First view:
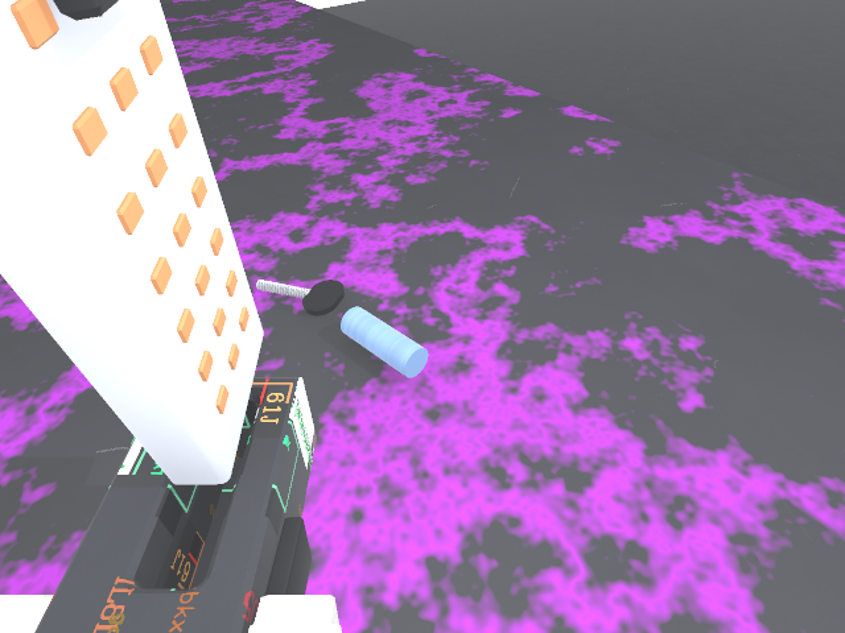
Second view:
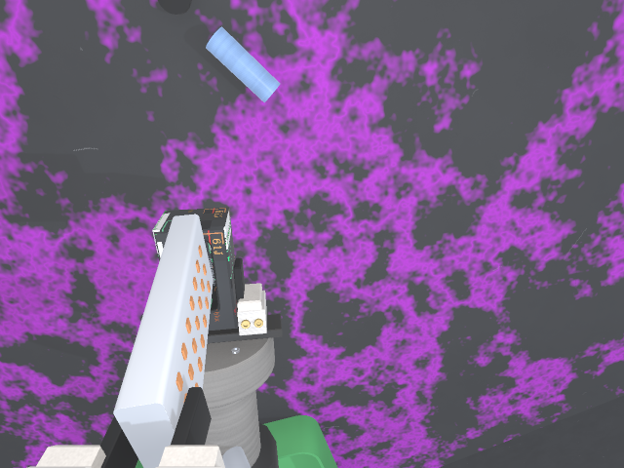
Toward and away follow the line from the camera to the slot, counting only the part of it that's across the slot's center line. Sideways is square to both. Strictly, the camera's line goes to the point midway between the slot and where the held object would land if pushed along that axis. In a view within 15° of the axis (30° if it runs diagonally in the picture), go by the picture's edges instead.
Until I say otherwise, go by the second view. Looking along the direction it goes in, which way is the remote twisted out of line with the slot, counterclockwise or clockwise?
It's twisted 2° counterclockwise out of line.
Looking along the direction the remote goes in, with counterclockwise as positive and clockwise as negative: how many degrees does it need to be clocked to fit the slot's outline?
-2°
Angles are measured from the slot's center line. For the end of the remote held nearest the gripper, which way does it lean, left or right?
right
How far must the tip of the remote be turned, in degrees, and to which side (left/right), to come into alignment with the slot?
5 degrees, right
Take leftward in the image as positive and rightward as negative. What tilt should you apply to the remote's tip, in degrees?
-5°
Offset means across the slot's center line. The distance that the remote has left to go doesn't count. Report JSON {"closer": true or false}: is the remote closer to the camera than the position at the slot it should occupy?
{"closer": true}
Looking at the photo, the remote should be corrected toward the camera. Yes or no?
No
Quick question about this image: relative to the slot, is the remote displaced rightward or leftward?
It's displaced leftward.
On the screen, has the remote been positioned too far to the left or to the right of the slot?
It has been positioned too far to the left.
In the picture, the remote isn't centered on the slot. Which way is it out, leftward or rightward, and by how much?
Leftward, 7.9 mm
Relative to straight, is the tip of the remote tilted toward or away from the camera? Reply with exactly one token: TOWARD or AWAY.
TOWARD
